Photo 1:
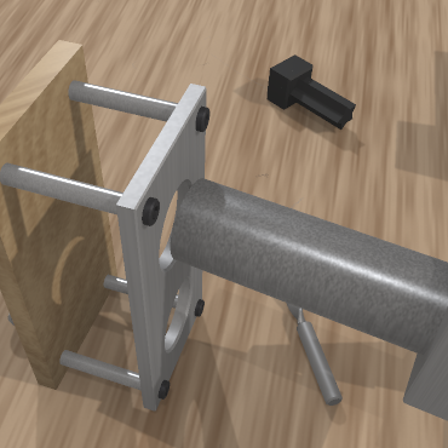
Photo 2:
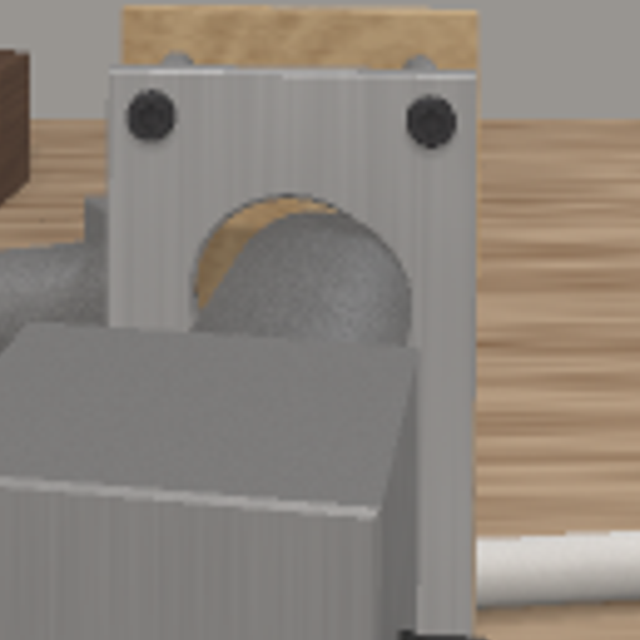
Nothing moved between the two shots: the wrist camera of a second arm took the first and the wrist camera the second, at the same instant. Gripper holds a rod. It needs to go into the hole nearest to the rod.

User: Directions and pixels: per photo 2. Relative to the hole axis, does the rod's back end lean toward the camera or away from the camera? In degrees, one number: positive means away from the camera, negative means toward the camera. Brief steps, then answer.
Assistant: If it were straight, the rod would be seen about 16° from end-on
It's seen about 18° from end-on
Its back end leans 18 - 16 = 2° away from the camera, so its leading end points toward the camera
=> 2
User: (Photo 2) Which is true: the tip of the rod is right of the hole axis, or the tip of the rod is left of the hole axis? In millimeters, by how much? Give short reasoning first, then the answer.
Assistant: Leading end at (319, 303), hole at (289, 296)
Gap along the axis ≈ 2.3 mm
Pushed straight in, it lands at (319, 298)
Its miss has a component of 30.0 px right
Scale that way ≈ 8.26 px/mm
Offset = 30.0 / 8.26 = 3.6 mm
=> 3.6 mm right
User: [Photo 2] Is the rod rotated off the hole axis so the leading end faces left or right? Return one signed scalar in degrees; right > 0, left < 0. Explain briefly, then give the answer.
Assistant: Leading end at (319, 303)
50 mm back along its center line: (250, 460)
If it were straight, that would be at (311, 459)
The difference has a component of 60.6 px left
At about 10.77 px/mm, that's 60.6 / 10.77 = 5.6 mm
Its back end leans asin(5.6 / 50) = 6° that way, so its leading end points right
=> 6
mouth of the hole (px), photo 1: (176, 226)
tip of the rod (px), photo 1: (190, 219)
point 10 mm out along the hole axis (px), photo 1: (213, 236)
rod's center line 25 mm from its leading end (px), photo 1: (279, 252)
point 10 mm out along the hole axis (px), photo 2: (286, 320)
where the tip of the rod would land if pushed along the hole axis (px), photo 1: (181, 217)
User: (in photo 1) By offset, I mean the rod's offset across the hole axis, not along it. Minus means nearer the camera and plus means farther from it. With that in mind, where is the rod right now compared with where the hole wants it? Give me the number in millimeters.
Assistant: +2.5 mm
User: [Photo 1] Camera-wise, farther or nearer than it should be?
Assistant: Farther
